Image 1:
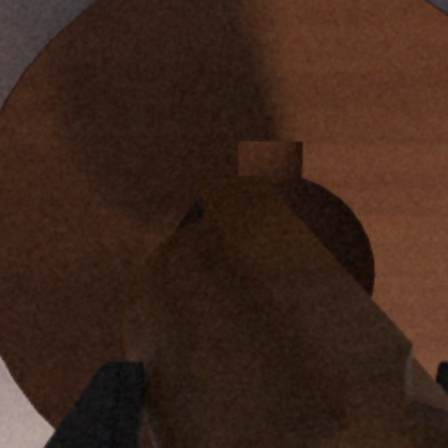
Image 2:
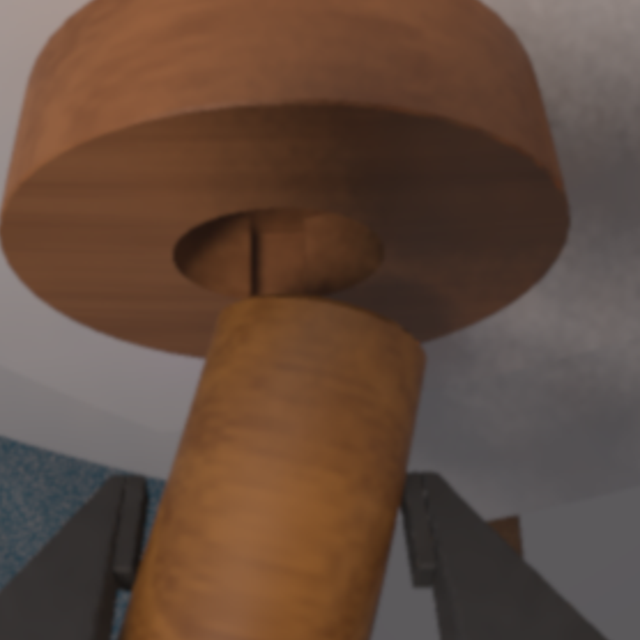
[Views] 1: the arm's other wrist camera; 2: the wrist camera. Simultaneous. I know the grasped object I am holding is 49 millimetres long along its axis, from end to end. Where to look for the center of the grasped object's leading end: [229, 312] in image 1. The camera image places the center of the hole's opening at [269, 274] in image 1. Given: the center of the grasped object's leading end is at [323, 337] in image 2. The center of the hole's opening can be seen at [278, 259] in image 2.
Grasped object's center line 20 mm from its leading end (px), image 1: [272, 389]
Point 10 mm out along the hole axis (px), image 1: [272, 304]
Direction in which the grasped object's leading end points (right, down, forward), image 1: [-0.25, -0.15, 0.96]
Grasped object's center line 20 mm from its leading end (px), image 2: [289, 475]
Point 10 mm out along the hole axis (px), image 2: [279, 323]
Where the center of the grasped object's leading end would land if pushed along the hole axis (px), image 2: [319, 258]
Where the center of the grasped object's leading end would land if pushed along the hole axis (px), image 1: [229, 275]

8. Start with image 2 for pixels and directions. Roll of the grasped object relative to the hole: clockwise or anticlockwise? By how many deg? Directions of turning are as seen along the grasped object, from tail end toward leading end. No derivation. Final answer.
0.0°

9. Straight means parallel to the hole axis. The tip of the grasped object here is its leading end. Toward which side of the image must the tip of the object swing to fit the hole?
Left

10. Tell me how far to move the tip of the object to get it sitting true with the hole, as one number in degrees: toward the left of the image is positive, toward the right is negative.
14.3°

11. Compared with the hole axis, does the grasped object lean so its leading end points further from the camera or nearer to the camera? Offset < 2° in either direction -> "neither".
neither

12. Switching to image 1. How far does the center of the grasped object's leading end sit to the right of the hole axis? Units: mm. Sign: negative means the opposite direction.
-5.9

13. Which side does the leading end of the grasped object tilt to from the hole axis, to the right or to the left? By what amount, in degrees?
14.3° left

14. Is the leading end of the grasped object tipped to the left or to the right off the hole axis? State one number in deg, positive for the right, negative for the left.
-14.3
